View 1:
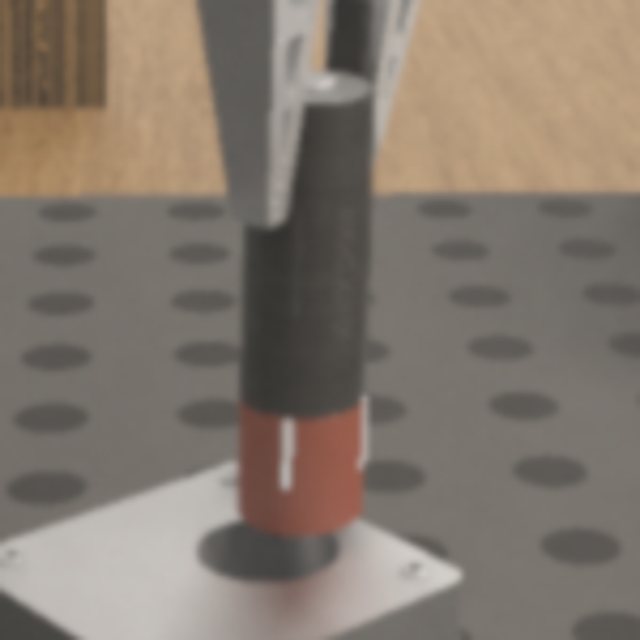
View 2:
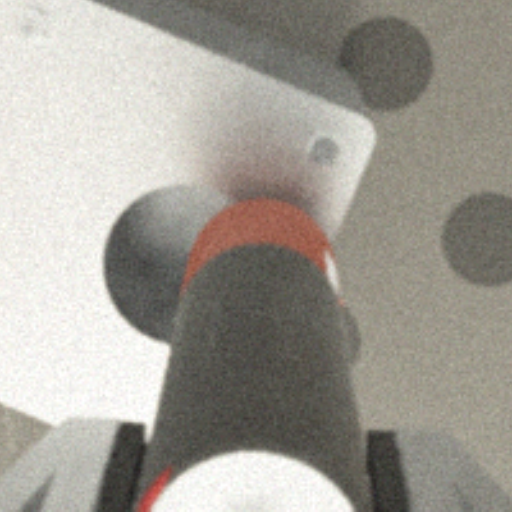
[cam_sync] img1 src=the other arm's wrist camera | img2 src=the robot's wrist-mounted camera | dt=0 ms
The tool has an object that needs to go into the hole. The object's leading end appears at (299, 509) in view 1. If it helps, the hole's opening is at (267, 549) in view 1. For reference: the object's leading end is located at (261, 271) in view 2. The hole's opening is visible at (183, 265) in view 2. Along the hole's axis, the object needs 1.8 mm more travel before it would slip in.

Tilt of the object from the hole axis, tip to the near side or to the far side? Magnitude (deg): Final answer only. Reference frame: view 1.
0 degrees
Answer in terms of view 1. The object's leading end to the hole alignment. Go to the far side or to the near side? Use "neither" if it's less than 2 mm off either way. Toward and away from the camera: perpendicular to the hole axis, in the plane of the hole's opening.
near side
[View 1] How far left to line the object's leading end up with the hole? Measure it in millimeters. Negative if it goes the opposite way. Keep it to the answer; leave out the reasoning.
+4.4
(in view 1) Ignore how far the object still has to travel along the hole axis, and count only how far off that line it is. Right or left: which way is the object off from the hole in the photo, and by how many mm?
Right, 4.4 mm
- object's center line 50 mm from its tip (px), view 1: (308, 187)
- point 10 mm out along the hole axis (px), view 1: (269, 485)
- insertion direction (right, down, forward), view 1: [-0.06, 0.97, 0.25]
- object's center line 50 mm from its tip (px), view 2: (255, 465)
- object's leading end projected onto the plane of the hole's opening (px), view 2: (261, 266)
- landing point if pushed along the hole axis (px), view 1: (299, 521)
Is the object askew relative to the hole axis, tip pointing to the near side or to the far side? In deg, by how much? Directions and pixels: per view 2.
0 degrees
